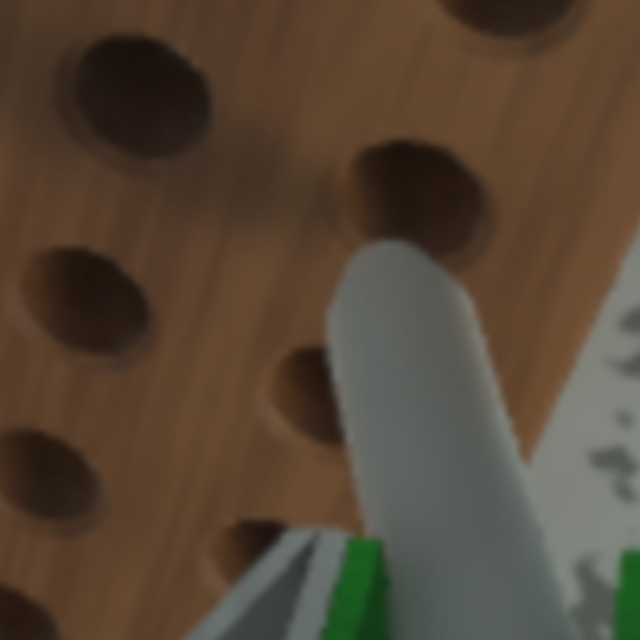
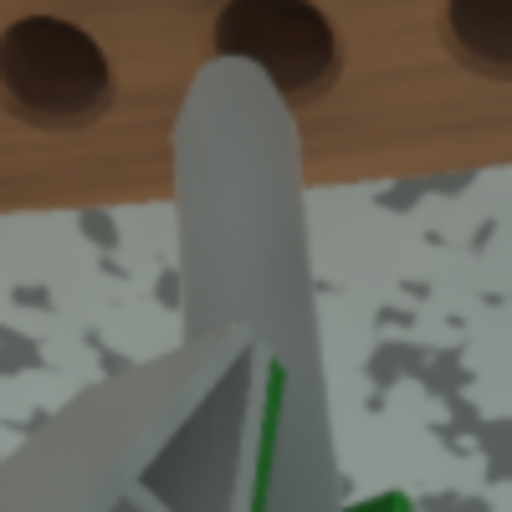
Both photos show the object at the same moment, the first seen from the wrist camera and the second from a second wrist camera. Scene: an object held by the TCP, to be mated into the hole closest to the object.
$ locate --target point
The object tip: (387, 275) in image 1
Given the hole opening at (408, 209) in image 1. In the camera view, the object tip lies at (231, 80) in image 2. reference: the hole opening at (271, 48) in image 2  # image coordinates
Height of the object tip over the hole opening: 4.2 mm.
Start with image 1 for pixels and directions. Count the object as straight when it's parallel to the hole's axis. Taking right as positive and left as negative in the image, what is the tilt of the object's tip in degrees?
-17°

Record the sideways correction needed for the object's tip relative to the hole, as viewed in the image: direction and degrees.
Right, 17°

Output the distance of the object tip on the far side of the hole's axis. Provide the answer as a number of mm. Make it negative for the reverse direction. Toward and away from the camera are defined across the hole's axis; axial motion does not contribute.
2.8

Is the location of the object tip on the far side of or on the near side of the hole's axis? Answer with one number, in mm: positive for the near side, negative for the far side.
-2.8

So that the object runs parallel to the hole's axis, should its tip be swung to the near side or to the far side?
near side

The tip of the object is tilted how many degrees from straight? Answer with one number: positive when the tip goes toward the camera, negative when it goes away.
-7°
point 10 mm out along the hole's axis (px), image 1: (381, 296)
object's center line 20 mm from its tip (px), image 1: (435, 462)
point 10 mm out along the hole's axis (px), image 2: (253, 116)
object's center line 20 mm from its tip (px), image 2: (246, 283)
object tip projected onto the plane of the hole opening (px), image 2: (239, 53)
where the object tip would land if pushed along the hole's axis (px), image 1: (398, 240)
